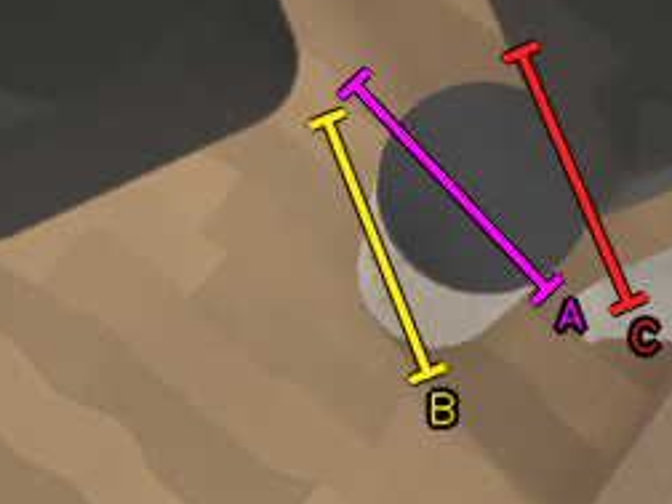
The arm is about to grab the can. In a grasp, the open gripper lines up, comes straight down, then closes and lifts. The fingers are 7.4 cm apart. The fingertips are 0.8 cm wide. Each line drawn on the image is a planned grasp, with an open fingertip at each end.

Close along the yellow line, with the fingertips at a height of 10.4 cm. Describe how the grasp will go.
It slips out as the fingers close.
